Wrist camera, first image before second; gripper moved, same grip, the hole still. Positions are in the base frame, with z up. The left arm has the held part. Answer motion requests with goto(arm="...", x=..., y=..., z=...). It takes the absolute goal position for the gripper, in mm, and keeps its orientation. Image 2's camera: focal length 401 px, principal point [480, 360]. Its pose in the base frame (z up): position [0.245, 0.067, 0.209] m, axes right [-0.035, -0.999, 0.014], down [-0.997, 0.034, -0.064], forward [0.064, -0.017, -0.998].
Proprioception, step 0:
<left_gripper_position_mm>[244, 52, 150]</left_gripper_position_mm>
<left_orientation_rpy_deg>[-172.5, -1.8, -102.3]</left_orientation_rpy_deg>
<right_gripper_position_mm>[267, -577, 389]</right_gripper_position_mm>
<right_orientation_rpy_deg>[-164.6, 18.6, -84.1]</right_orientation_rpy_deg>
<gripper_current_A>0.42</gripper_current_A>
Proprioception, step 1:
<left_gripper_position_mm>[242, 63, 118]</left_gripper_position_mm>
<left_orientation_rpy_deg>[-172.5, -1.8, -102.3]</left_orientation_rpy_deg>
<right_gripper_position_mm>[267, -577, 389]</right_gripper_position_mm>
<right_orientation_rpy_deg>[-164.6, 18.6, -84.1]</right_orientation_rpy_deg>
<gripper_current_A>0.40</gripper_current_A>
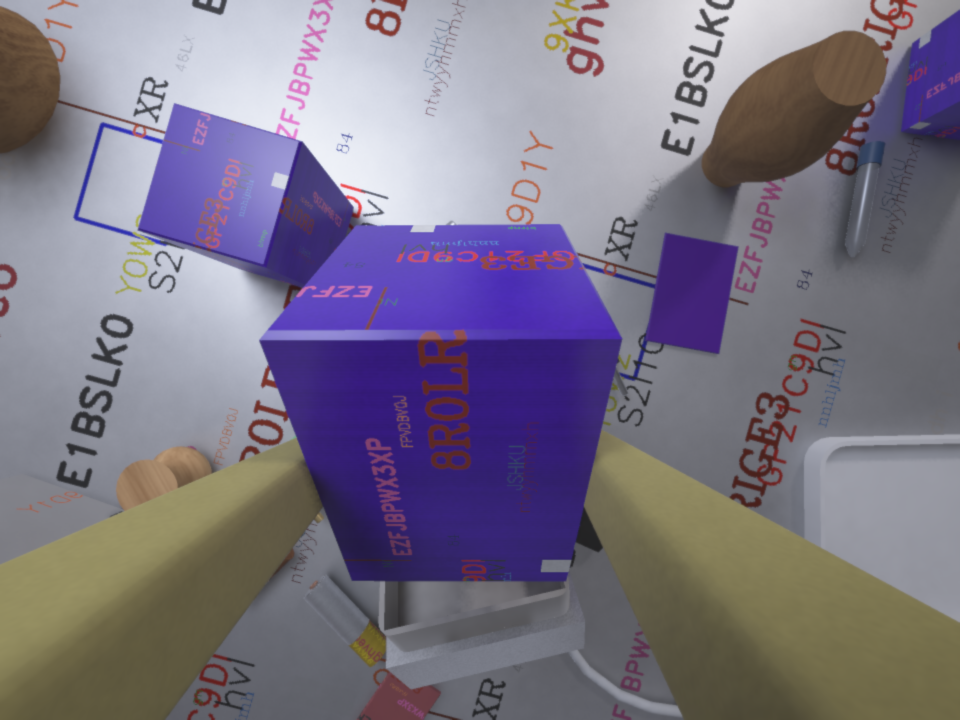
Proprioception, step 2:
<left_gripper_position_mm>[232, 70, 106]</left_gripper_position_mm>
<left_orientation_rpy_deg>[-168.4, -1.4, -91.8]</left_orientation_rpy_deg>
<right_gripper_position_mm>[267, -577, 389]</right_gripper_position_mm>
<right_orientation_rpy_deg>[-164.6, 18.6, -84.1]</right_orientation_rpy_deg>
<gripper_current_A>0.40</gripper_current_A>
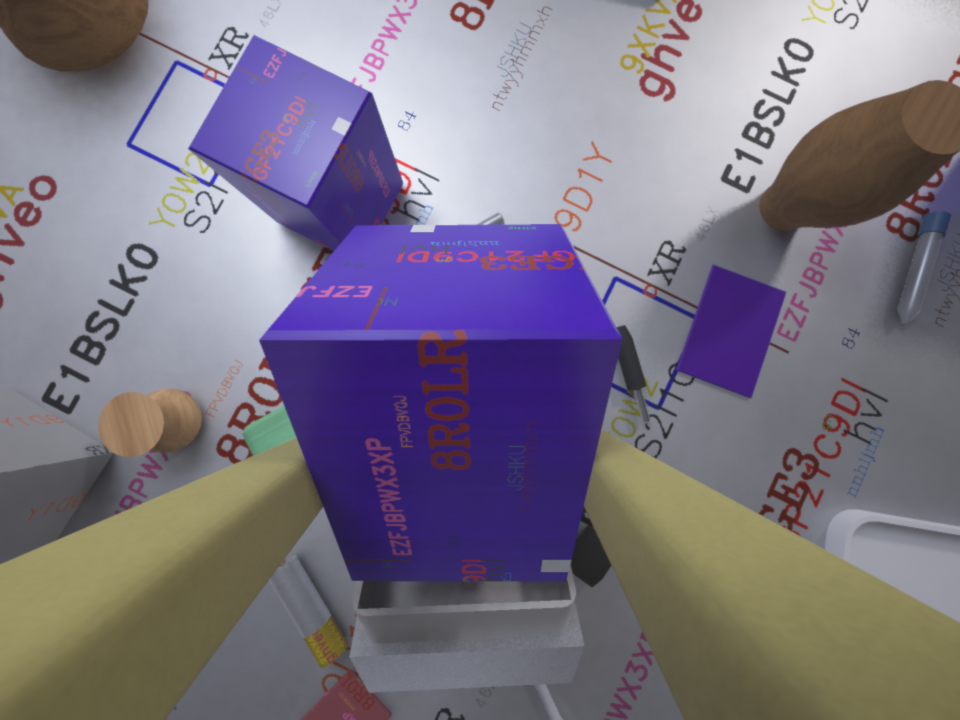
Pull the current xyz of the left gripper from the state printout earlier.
[232, 70, 106]

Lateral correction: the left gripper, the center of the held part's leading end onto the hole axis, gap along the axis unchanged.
goto(arm="left", x=233, y=70, z=105)
